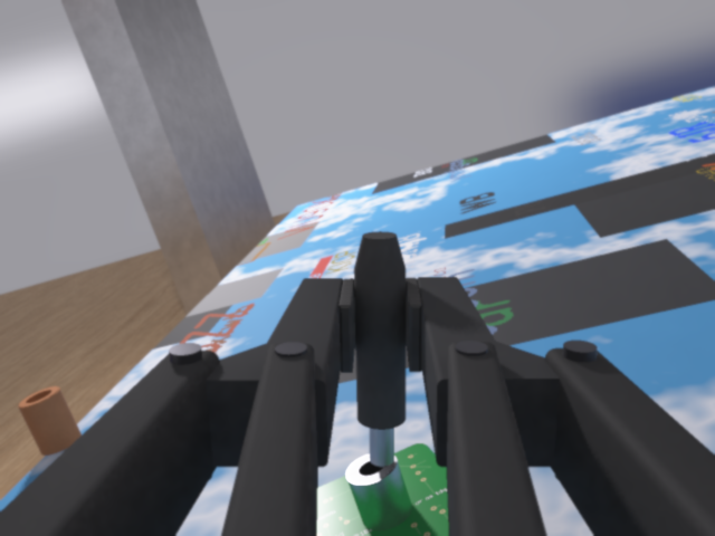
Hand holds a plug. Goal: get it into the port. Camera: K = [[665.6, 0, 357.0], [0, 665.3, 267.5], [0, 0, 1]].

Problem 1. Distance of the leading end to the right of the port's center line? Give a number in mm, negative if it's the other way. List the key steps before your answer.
Leading end at [382, 462], port at [371, 467]
Gap along the axis ≈ 0.7 mm
Pushed straight in, it lands at [382, 465]
Its miss has a component of 11.6 px to the right
Scale that way ≈ 4.53 px/mm
Offset = 11.6 / 4.53 = 2.6 mm
Answer: 2.6

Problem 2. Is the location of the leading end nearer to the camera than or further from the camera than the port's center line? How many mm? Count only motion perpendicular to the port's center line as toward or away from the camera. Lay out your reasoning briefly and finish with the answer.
Leading end at [382, 462], port at [371, 467]
Gap along the axis ≈ 0.7 mm
Pushed straight in, it lands at [382, 465]
Its miss has a component of 1.4 px nearer to the camera
Scale that way ≈ 2.43 px/mm
Offset = 1.4 / 2.43 = 0.6 mm
Answer: Nearer, 0.6 mm

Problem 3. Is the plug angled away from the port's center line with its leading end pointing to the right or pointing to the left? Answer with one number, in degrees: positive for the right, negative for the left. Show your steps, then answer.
Leading end at [382, 462]
50 mm back along its center line: [379, 241]
If it were straight, that would be at [310, 252]
The difference has a component of 68.4 px to the right
At about 4.96 px/mm, that's 68.4 / 4.96 = 13.8 mm
Its tail end leans asin(13.8 / 50) = 16° that way, so its leading end points to the left
Answer: -16

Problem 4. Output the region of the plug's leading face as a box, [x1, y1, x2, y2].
[373, 457, 390, 467]

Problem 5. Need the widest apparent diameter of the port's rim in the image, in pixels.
27 px

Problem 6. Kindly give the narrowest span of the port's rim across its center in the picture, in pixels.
15 px

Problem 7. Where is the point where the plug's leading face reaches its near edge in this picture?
[383, 467]

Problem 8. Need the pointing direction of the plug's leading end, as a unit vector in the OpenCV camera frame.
[0.02, 0.96, 0.27]

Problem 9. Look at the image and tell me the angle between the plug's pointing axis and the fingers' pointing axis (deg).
90°

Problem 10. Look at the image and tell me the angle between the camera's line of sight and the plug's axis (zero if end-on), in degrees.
58°
